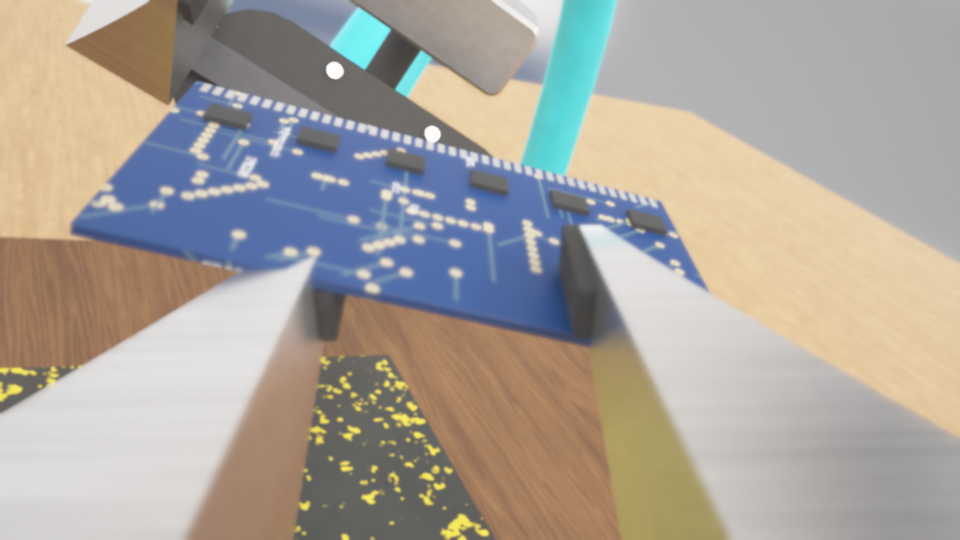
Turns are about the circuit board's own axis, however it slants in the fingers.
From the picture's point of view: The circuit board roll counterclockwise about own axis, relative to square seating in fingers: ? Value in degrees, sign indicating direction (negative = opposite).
-16

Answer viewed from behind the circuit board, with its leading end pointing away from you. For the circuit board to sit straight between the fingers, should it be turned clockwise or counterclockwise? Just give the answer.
counterclockwise

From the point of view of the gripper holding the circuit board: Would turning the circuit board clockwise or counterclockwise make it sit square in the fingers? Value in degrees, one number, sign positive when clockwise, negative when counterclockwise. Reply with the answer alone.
-16

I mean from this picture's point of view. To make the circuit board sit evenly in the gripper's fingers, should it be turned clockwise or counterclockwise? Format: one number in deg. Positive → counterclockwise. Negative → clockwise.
16
